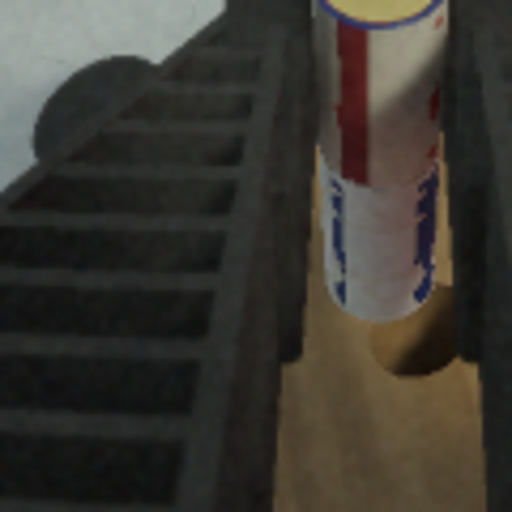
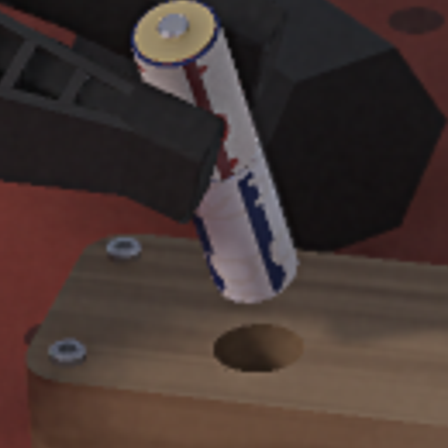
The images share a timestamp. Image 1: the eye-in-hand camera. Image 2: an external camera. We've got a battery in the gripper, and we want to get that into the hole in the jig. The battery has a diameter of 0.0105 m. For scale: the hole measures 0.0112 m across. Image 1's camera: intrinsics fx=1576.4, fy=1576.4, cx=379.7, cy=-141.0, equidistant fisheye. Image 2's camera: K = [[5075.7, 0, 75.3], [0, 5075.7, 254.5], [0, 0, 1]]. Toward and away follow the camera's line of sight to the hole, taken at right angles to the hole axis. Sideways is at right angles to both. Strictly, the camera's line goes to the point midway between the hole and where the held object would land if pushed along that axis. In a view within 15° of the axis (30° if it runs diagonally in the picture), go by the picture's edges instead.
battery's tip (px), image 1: (380, 277)
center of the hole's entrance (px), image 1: (420, 329)
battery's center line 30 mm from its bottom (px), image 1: (380, 88)
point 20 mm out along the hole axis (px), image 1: (346, 229)
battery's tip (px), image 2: (255, 270)
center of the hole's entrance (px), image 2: (258, 348)
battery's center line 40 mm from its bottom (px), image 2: (182, 54)
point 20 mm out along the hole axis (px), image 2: (252, 207)
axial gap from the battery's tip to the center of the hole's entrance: 11.0 mm
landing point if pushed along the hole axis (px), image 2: (259, 347)
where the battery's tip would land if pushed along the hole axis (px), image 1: (419, 329)
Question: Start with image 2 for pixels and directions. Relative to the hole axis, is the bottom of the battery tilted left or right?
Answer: right
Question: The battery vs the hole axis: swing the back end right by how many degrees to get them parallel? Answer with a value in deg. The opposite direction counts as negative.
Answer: 11
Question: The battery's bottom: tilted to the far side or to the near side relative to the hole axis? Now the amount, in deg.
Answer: far side, 19°
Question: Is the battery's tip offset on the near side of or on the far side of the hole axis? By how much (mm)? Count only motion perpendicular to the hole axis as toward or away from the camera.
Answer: far side, 0.1 mm
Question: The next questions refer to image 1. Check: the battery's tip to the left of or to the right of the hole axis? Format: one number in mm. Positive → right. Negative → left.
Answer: -0.1
